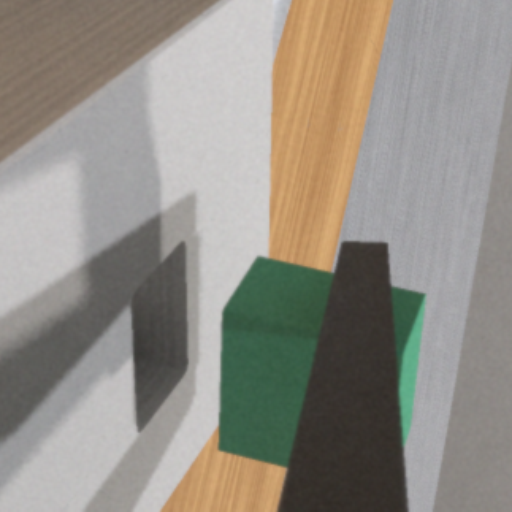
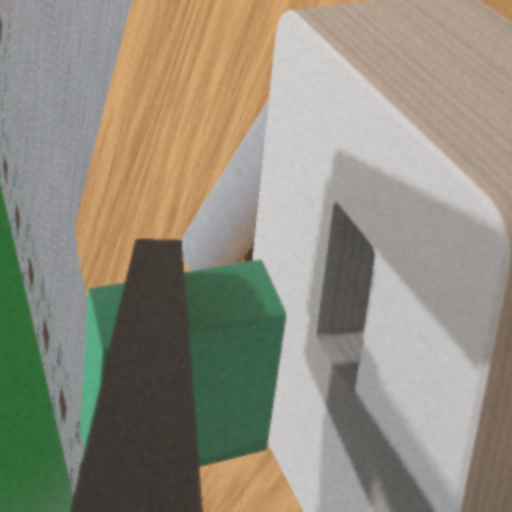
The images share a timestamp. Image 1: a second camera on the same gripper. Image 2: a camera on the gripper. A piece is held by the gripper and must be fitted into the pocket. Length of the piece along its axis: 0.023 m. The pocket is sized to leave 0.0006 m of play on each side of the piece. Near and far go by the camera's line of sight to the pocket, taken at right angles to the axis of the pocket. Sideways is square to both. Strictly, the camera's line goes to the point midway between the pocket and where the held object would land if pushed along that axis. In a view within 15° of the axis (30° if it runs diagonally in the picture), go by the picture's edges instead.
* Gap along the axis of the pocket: 13 mm
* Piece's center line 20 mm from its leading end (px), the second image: (113, 385)
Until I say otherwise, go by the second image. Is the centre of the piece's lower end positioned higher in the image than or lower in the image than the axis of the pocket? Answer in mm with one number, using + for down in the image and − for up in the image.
4
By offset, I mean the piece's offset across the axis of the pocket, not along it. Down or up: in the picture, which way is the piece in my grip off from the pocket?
down
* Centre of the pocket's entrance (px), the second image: (344, 296)
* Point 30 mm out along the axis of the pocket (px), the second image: (136, 356)
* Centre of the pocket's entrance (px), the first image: (161, 336)
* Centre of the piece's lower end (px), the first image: (238, 352)
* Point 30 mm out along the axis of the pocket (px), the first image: (363, 403)
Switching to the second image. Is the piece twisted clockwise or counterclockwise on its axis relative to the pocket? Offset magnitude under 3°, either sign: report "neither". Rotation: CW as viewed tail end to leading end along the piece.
neither
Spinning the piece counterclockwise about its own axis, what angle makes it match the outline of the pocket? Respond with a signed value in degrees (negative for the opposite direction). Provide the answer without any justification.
2
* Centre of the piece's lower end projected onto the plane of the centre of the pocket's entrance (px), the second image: (347, 328)
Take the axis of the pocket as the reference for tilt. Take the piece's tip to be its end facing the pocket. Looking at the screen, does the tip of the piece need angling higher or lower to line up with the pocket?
Higher
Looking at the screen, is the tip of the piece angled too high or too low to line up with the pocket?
Too low
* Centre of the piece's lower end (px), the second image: (263, 354)
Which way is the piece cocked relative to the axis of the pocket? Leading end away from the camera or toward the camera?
Toward
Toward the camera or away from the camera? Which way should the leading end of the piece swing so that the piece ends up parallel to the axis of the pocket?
Away
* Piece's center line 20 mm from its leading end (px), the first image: (385, 387)
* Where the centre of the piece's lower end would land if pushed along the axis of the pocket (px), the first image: (152, 323)
